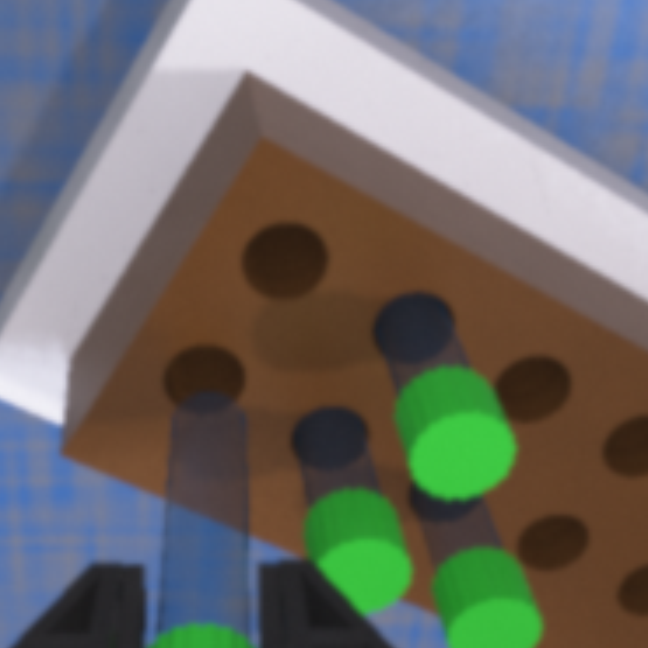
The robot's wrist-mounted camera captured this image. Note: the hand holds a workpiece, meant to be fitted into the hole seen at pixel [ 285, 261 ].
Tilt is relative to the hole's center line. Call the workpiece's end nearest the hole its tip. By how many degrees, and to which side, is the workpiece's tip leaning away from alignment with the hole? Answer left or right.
4 degrees, right

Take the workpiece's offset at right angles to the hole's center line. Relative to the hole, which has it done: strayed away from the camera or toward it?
away

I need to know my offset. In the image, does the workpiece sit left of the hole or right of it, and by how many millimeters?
Left of it, 11.2 mm

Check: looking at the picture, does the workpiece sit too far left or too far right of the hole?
Too far left
